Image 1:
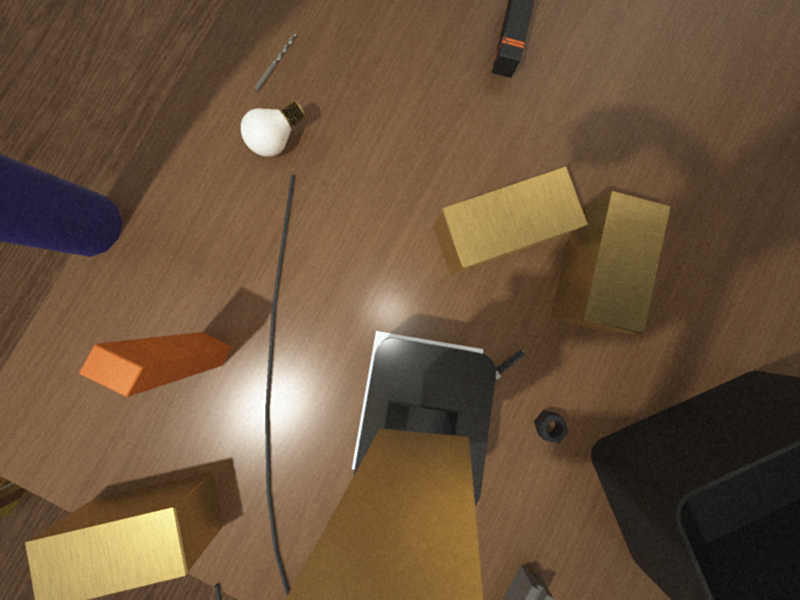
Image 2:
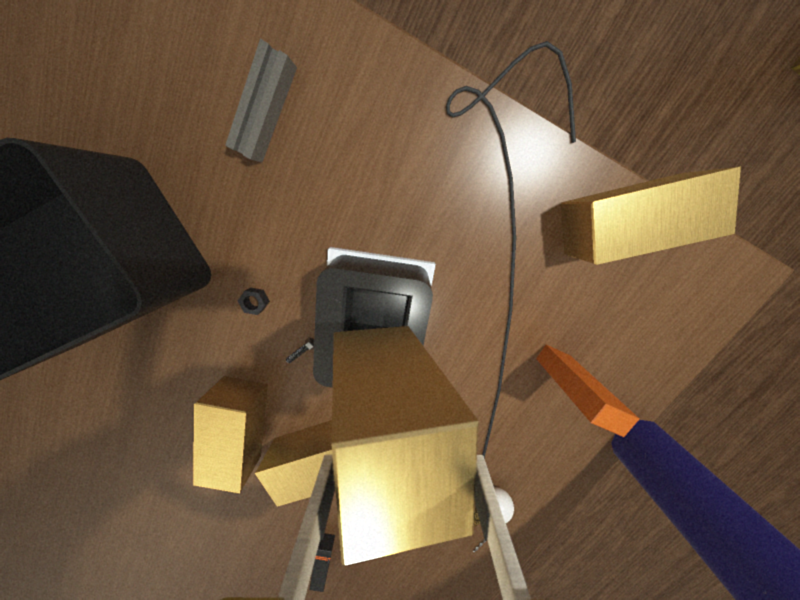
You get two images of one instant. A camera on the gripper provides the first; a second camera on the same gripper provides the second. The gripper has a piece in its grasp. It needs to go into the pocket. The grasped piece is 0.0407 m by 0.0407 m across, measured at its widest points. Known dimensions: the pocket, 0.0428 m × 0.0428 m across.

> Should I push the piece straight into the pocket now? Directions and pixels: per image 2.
No. Tilt the piece's rear end 11 degrees left and 11 degrees away from the camera, pivoting on its leading end. Turn it 8 degrees clockwise, as seen from its rear end. Move the piece 4.5 mm left and 2.1 mm towards the camera. Then guide it straight in.
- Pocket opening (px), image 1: (419, 444)
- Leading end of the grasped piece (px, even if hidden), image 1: (422, 475)
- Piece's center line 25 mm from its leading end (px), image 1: (415, 514)
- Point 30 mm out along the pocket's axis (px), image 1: (426, 466)
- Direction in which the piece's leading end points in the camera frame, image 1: [0.18, -0.03, 0.98]
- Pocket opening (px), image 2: (374, 321)
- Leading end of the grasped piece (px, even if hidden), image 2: (373, 362)
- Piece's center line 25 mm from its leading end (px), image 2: (379, 385)
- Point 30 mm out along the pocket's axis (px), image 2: (369, 343)
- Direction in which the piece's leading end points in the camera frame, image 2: [-0.20, -0.23, 0.95]
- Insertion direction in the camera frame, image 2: [0.02, -0.37, 0.93]
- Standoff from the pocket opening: 46.5 mm
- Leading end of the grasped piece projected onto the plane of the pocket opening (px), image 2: (380, 325)
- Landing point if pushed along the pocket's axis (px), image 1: (413, 439)
